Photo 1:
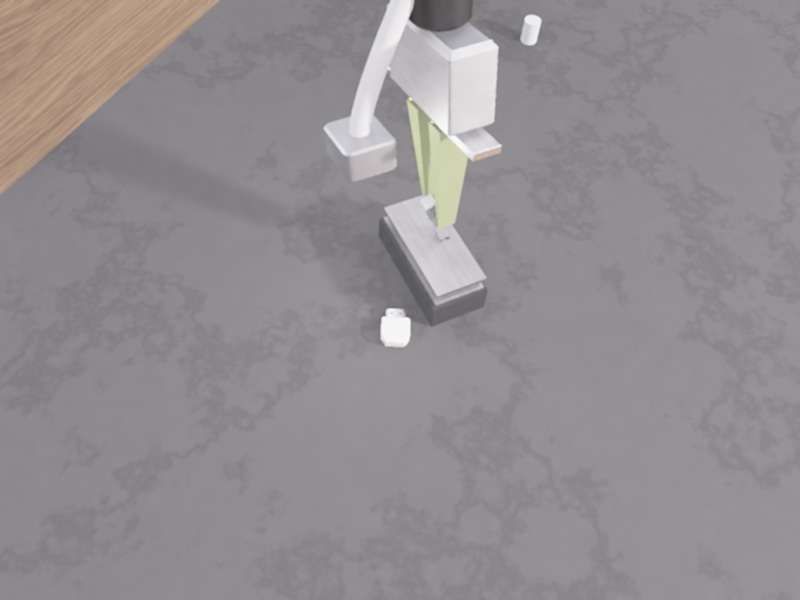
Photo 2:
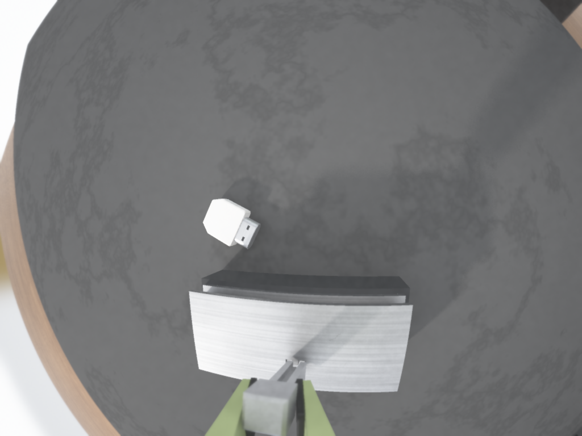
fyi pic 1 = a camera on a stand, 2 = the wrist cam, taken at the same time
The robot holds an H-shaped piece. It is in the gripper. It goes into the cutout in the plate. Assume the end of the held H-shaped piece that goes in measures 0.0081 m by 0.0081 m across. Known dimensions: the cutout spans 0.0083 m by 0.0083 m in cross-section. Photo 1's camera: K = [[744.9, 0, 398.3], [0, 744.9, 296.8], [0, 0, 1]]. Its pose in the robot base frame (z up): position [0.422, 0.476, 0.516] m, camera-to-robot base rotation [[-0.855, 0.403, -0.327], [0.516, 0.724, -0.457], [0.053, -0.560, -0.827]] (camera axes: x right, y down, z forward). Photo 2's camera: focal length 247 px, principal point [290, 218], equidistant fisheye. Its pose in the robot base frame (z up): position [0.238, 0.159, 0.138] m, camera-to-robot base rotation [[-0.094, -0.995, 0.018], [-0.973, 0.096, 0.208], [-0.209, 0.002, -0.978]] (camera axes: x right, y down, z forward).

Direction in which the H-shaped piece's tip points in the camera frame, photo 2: [0.18, 0.34, 0.92]
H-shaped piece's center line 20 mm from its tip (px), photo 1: [436, 221]
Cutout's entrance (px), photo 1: [443, 236]
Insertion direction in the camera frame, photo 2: [0.21, 0.00, 0.98]
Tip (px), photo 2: [296, 370]
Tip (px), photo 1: [442, 234]
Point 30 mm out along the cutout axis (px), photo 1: [447, 212]
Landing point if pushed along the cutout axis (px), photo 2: [297, 367]

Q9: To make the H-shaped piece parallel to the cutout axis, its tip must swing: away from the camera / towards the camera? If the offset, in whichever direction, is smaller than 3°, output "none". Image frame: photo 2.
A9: Towards
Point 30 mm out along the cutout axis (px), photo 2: [277, 412]
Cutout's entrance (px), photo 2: [294, 367]
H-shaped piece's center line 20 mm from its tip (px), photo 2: [287, 383]

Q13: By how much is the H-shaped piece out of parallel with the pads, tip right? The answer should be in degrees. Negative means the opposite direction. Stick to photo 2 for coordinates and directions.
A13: 10.3
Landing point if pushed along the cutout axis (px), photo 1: [442, 236]
